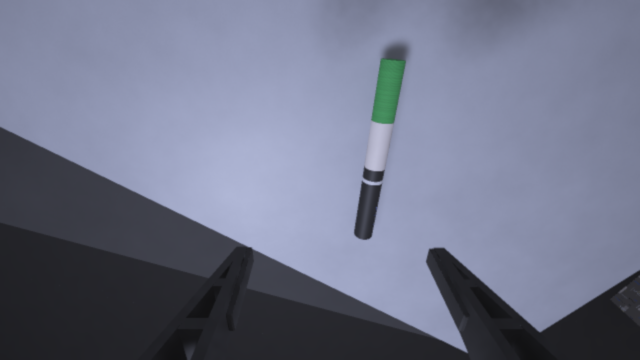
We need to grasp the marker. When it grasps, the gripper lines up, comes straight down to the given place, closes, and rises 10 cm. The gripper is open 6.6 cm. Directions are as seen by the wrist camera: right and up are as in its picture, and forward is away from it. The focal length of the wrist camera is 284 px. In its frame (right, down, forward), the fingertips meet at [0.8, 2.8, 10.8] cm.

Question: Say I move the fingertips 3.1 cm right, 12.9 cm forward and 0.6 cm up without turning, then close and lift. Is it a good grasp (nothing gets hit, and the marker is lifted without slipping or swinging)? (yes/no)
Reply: yes

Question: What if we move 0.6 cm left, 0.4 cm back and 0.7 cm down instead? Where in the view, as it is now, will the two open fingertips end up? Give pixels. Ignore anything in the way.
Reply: [233, 275] and [413, 276]

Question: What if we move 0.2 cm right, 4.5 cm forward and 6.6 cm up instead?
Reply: [276, 108] and [399, 109]
